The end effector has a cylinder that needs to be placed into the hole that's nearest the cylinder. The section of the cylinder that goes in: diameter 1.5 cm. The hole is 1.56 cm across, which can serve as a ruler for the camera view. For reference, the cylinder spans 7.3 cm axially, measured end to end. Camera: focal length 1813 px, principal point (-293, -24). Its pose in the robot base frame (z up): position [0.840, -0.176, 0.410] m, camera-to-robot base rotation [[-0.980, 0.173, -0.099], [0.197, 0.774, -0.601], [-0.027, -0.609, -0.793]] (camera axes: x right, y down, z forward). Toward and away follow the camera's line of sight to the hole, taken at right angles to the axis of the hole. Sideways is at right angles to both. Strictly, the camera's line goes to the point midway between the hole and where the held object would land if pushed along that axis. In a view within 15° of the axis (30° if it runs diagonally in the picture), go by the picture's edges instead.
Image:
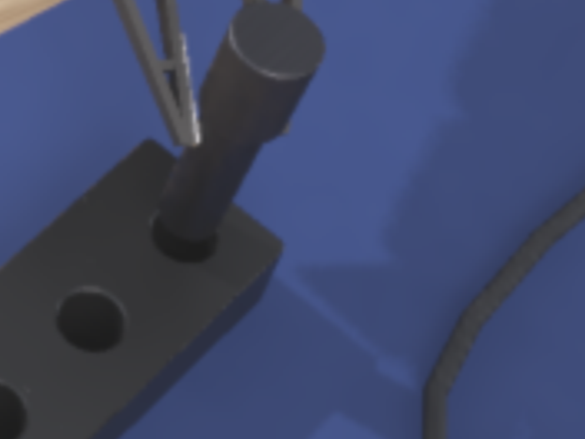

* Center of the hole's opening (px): (184, 232)
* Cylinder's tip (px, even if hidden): (186, 217)
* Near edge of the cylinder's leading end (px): (180, 235)
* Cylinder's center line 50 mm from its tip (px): (246, 100)
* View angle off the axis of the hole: 31.9°
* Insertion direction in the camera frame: [0.03, 0.61, 0.79]
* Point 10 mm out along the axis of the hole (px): (192, 211)
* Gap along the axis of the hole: 4.9 mm
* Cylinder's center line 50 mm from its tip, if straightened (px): (228, 100)
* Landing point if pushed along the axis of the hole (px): (183, 227)

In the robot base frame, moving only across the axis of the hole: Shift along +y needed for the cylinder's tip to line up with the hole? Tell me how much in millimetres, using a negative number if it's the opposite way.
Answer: 1.4

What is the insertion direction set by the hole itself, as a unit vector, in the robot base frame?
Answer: [0.00, 0.00, -1.00]

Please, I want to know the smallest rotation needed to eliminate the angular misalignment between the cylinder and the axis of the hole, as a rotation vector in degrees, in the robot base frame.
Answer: [1, 4, 0]

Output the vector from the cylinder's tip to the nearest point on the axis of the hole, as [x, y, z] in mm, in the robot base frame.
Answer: [0.1, 1.4, 0.0]

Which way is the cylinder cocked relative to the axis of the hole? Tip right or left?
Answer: Left

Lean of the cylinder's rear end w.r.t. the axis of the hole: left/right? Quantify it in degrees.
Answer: Right, 3.8°

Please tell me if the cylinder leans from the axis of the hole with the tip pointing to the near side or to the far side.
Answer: Near side

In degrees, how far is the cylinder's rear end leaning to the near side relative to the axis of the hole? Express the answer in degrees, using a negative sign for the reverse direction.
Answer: -1.9

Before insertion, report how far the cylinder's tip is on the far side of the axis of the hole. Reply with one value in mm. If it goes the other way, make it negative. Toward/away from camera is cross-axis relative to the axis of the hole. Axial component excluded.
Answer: 1.2
